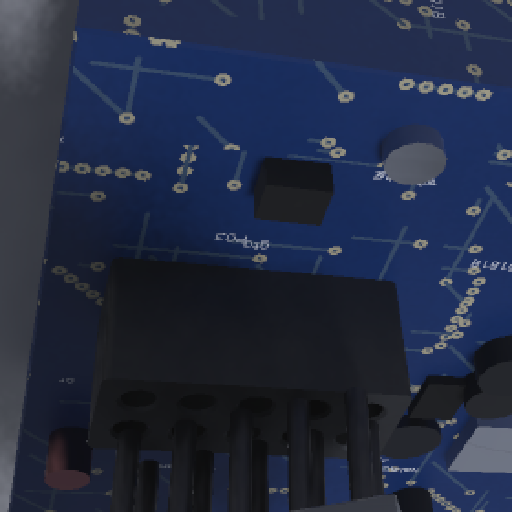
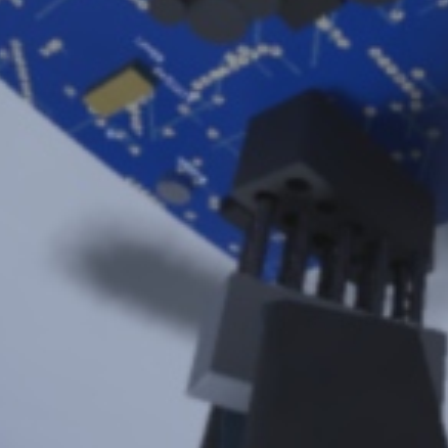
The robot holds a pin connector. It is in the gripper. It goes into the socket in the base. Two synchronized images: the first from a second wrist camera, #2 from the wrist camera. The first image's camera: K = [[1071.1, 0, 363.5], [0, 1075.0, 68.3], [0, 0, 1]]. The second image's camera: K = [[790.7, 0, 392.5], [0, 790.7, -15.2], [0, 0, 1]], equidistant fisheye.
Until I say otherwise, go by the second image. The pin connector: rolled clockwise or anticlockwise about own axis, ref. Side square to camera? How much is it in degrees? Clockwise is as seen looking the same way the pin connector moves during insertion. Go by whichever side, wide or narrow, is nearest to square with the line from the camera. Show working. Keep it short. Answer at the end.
Across its leading end, its midline runs from (254, 210) to (417, 262)
Square to the camera, that would run from (250, 223) to (426, 250)
So it's rolled about 19° clockwise
Final answer: Clockwise, 19 degrees
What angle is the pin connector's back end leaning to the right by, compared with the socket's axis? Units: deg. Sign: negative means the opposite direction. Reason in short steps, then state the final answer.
Leading end at (338, 237)
10 mm back along its center line: (327, 310)
If it were straight, that would be at (329, 307)
The difference has a component of 1.7 px to the left
At about 8.57 px/mm, that's 1.7 / 8.57 = 0.2 mm
Its back end leans asin(0.2 / 10) = 1° that way, so its leading end points to the right
Final answer: -1
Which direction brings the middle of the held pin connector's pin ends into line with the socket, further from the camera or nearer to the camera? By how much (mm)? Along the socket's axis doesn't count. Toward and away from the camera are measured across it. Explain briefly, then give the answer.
The second image: leading end at (338, 237), socket at (336, 235)
The first image: leading end at (249, 430), socket at (249, 422)
Let g be the gap along the axis, d the offset away from the second image's camera, and s the offset to the right in the second image
s ≈ 0.3 mm
In the second image it looks 0.3 mm out along the axis: 0.83 g + 0.55 d = 0.3
In the first image it looks 0.7 mm out along the axis: 0.88 g - 0.39 d + 0.26 s = 0.7
Solving: g = 0.6 mm, d = -0.3 mm
Final answer: Further, 0.3 mm
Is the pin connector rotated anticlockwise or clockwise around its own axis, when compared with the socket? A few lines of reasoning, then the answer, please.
Across its leading end, its midline runs from (254, 210) to (417, 262)
Matched to the socket, that would run from (277, 195) to (391, 274)
So it's rolled about 28° anticlockwise
Final answer: Anticlockwise
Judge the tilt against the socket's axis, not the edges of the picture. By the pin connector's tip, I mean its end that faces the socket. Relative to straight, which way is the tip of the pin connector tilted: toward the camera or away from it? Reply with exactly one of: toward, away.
toward
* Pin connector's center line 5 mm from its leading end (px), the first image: (248, 483)
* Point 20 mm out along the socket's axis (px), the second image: (317, 380)
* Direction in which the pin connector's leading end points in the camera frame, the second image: [0.09, -0.67, 0.73]
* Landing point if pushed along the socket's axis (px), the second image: (338, 234)
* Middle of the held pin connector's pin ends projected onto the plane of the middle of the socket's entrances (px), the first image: (249, 424)
